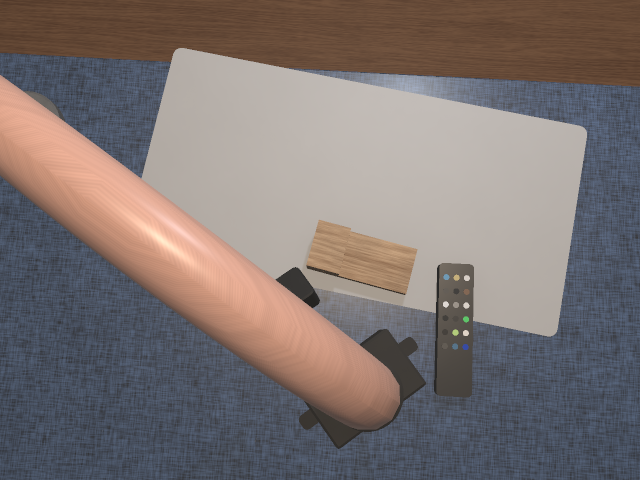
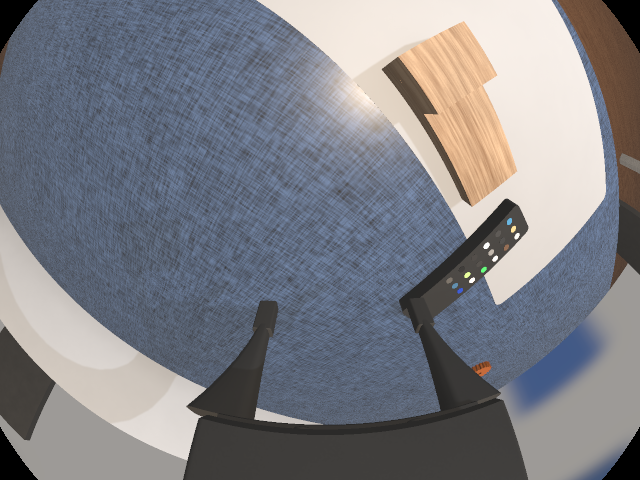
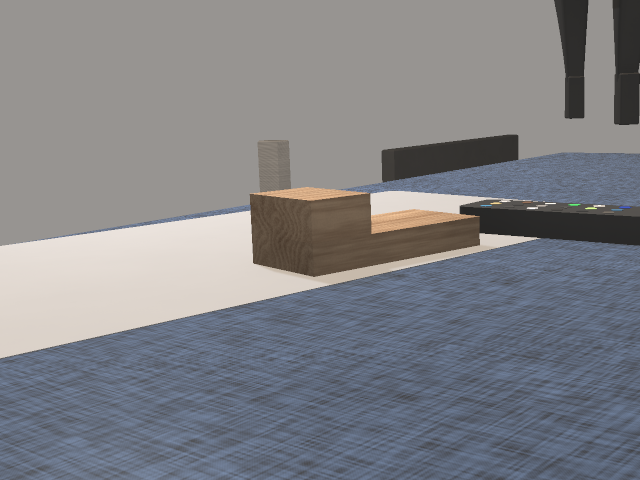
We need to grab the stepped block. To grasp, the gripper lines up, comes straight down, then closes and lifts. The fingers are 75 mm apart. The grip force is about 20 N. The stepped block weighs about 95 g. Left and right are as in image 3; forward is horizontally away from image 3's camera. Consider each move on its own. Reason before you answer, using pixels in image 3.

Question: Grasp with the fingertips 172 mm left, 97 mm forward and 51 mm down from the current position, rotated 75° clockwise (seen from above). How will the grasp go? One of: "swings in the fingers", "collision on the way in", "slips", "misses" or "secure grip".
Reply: Open fingertips: (175, 223) and (306, 214)
Their height above the table: 22 mm
Way in: clear.
Between the pads: nothing. They close 4 mm to the side of it.
Answer: misses

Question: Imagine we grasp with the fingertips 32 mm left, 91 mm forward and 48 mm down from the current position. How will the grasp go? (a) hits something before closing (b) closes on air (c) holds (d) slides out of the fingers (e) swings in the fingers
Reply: Open fingertips: (501, 213) and (480, 197)
Their height above the table: 25 mm
Way in: clear.
Between the pads: nothing. They close 65 mm to the side of it.
Answer: b

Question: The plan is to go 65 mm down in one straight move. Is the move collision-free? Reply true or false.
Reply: Path of the gripper's tip: (597, 120) to (596, 262)
Height above the table: 73 mm to 8 mm
Nothing is in the way.
Answer: true

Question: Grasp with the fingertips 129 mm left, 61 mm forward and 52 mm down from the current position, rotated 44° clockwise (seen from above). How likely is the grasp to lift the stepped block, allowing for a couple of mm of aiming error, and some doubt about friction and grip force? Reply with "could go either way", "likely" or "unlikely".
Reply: Open fingertips: (263, 235) and (365, 217)
Their height above the table: 22 mm
Way in: clear.
The fingers overlap it by 17 mm from their tips.
Width at the pads: 39 mm
Once gripped, the pads press on it about 5° from head-on.
Weight: about 95 g
Center of mass: (352, 232), 30 mm horizontally from the middle of where it's gripped
The pads can hold that.
Answer: likely
